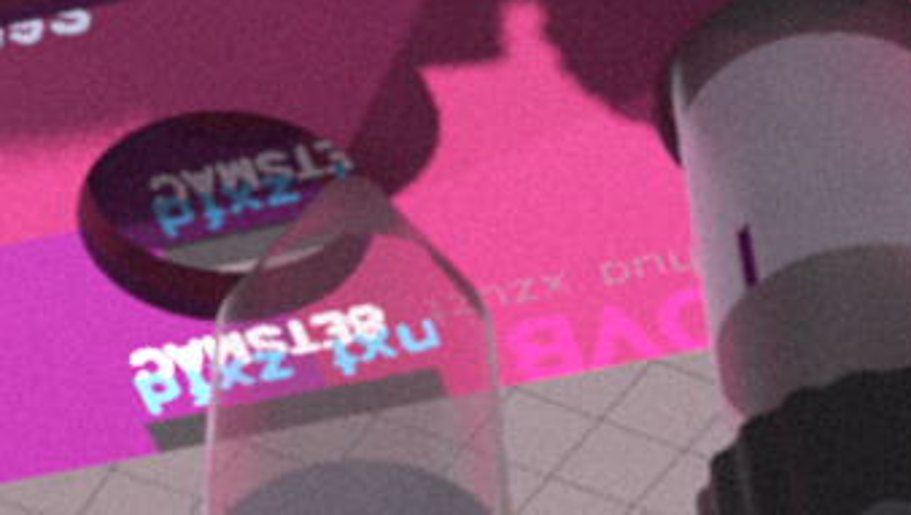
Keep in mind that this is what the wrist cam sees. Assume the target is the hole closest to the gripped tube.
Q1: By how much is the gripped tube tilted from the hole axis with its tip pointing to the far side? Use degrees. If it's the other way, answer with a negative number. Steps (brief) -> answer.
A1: If it were straight, the gripped tube would be seen about 45° from end-on
It's seen about 35° from end-on
Its rear end leans 45 - 35 = 10° to the near side, so its tip points to the far side
So: 10
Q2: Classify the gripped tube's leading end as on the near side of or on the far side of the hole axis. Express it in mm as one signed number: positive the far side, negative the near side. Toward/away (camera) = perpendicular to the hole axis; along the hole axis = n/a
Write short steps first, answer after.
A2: Tip at (351, 202), hole at (225, 220)
Gap along the axis ≈ 0.5 mm
Pushed straight in, it lands at (351, 196)
Its miss has a component of 27.6 px to the near side
Scale that way ≈ 11.52 px/mm
Offset = 27.6 / 11.52 = 2.4 mm
So: -2.4
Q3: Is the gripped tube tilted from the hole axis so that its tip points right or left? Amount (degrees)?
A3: 0 degrees
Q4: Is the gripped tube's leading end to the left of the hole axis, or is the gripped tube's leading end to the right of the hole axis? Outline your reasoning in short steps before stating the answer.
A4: Tip at (351, 202), hole at (225, 220)
Gap along the axis ≈ 0.5 mm
Pushed straight in, it lands at (351, 196)
Its miss has a component of 125.7 px right
Scale that way ≈ 16.11 px/mm
Offset = 125.7 / 16.11 = 7.8 mm
So: Right
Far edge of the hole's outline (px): (223, 322)
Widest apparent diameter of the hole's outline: 298 px
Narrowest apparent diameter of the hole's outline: 211 px
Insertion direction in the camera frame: [0.00, -0.60, 0.80]
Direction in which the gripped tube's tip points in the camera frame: [-0.01, -0.45, 0.89]
